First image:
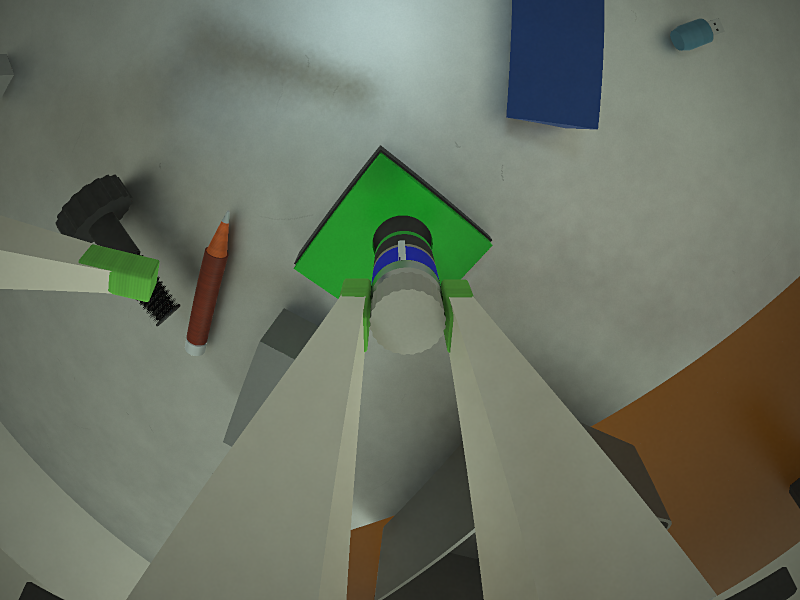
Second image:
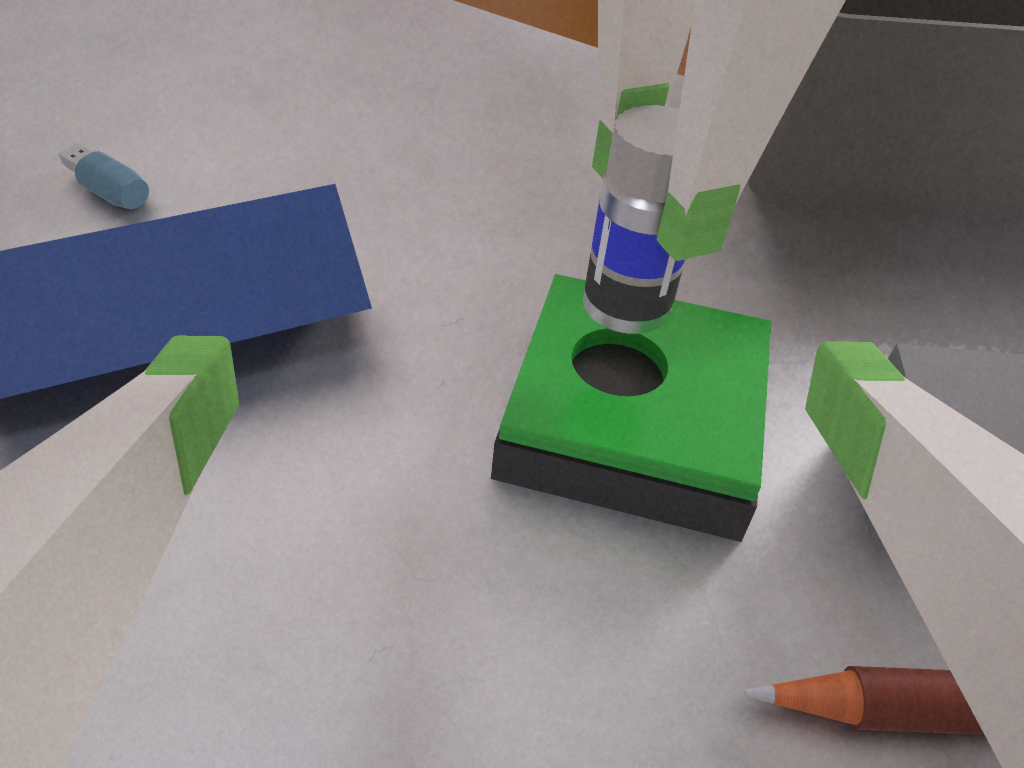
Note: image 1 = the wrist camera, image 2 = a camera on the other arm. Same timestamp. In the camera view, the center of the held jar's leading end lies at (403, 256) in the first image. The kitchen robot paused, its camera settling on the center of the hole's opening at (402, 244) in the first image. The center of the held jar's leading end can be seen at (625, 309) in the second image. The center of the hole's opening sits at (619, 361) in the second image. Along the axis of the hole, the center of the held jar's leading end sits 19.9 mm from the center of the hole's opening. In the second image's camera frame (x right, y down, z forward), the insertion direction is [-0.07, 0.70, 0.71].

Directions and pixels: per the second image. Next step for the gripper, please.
Shift the held jar 1 mm right. Then guide it straight in.
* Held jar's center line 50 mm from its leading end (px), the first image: (407, 317)
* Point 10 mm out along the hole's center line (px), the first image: (403, 252)
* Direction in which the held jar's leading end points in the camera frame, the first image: [-0.01, -0.47, 0.89]
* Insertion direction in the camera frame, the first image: [-0.01, -0.47, 0.88]
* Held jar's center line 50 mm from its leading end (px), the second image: (661, 142)
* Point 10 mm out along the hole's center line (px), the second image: (625, 335)
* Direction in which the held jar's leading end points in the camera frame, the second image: [-0.07, 0.70, 0.71]
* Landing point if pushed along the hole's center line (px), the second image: (614, 362)
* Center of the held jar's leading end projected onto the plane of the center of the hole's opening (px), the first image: (402, 240)
